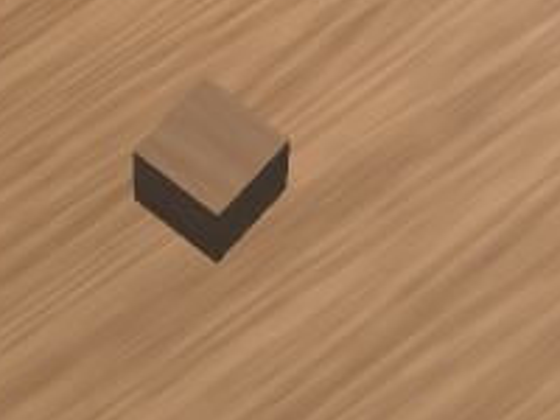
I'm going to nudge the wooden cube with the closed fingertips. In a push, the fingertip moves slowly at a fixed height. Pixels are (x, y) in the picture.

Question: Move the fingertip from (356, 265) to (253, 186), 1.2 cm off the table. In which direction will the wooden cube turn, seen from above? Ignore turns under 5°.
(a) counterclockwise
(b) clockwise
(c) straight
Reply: a
